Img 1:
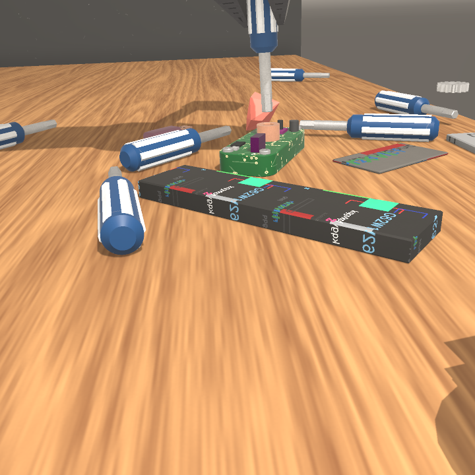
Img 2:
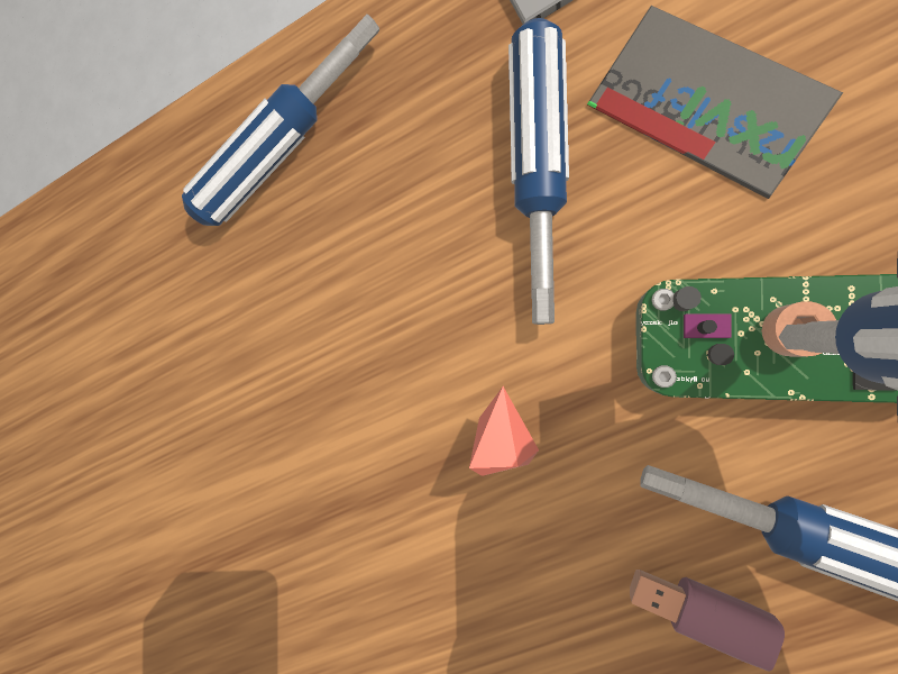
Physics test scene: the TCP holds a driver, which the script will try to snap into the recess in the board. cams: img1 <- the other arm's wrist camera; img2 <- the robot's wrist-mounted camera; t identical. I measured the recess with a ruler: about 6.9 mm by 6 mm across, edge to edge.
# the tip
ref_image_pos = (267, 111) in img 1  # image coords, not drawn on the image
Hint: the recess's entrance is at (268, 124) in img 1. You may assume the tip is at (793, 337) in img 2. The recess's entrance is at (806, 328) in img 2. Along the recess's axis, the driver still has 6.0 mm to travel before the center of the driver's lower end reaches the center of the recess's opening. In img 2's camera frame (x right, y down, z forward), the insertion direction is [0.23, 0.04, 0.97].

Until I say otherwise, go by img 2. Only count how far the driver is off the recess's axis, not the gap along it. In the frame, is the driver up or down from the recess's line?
It's down from the line in the frame.
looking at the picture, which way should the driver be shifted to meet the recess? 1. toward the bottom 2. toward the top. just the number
2
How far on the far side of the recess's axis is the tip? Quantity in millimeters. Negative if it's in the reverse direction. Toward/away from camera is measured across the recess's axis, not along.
-5
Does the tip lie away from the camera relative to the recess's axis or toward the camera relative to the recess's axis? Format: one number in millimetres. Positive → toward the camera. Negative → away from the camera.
+5
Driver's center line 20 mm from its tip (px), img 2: (839, 337)
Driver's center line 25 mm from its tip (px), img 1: (265, 65)
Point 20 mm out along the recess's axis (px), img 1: (267, 87)
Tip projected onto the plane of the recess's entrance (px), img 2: (782, 338)
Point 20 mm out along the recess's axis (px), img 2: (853, 323)
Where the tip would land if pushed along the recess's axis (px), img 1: (267, 122)
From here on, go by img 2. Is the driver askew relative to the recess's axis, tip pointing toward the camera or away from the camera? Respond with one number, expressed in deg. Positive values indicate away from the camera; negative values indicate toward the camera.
+0.6
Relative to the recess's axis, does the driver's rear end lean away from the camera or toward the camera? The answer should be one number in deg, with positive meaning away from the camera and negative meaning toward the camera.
-0.6
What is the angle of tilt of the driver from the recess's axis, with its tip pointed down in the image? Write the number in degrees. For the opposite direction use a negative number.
-2.2
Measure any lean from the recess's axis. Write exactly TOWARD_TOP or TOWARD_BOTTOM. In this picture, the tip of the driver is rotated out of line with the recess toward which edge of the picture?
TOWARD_TOP
